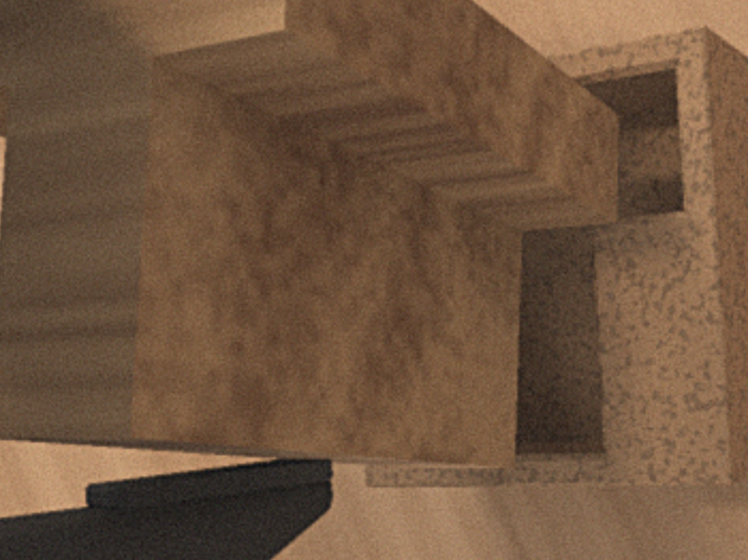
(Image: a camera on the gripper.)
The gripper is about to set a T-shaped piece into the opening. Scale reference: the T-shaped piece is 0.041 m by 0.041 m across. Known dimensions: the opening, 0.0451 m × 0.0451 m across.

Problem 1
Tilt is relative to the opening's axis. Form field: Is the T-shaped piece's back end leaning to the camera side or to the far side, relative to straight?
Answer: The back end leans 2° to the far side.
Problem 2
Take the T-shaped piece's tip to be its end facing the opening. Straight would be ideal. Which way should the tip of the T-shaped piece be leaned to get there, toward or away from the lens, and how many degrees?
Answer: Away from the lens, 2°
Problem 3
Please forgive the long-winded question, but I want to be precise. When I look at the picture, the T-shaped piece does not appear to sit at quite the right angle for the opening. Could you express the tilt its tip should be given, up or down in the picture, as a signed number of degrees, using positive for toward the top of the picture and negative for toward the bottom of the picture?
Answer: +9°
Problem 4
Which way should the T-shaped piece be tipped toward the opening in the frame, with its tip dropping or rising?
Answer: rising
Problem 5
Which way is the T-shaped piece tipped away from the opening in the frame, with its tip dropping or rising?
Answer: dropping
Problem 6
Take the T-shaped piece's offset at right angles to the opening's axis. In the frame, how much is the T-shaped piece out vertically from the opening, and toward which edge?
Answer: 3.3 mm, toward the bottom edge
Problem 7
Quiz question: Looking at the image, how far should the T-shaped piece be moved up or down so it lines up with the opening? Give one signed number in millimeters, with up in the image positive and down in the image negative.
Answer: +3.3 mm
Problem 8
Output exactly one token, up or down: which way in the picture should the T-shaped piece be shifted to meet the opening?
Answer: up
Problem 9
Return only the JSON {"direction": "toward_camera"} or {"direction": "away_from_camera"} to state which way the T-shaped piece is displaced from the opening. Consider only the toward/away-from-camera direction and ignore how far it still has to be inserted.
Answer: {"direction": "away_from_camera"}
